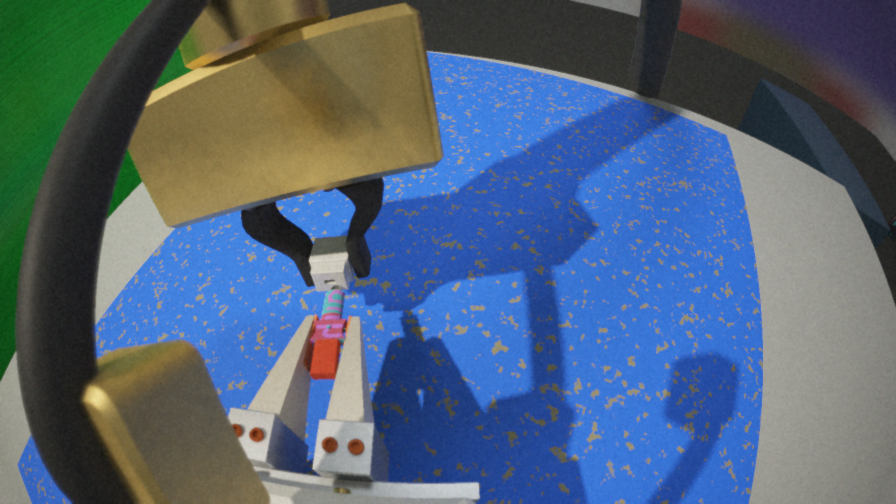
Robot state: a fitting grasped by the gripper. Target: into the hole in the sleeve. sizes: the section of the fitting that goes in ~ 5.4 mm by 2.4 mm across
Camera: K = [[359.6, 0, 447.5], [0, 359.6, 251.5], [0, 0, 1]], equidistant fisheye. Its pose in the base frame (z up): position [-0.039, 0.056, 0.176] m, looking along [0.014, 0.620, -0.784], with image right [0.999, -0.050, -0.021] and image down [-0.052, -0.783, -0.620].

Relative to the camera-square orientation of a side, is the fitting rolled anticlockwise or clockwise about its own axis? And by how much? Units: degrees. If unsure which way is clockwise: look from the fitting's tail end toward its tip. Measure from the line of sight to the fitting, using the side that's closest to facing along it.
Can't tell exactly from this view: somewhere between 3° anticlockwise and 32° anticlockwise. I'd look again from closer, or from another side.
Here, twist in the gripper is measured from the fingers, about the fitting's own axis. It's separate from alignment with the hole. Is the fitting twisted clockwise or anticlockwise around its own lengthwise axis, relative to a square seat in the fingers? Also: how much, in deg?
Unclear from this view: somewhere between 21° clockwise and 9° anticlockwise. I'd look again from closer, or from another side.
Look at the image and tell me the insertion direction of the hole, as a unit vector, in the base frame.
[-0.06, 0.98, -0.17]
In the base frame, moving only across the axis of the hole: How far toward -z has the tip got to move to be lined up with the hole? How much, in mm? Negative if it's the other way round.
-2.9
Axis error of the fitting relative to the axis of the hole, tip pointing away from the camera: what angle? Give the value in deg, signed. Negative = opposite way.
4
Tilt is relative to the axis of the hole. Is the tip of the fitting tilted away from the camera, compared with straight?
Yes
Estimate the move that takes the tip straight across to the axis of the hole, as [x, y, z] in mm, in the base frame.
[-2.6, 0.4, 2.9]
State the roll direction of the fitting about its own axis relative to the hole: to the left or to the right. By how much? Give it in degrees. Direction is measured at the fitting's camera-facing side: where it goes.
Hard to tell from this view: probably between 8° left and 22° right. I'd look again from closer, or from another side.
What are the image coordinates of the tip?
(336, 286)
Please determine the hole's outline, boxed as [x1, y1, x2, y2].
[323, 279, 335, 284]
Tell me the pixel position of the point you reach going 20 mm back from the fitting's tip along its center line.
(331, 318)
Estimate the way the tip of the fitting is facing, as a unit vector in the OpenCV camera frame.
[-0.12, -0.61, 0.78]
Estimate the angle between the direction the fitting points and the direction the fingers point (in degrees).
8
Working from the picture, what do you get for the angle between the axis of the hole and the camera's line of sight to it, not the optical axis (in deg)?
47
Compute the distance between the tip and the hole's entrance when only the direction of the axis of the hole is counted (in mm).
0.2
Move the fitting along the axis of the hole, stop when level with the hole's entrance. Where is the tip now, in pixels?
(336, 285)
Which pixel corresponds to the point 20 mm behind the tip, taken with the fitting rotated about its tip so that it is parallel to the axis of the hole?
(331, 320)
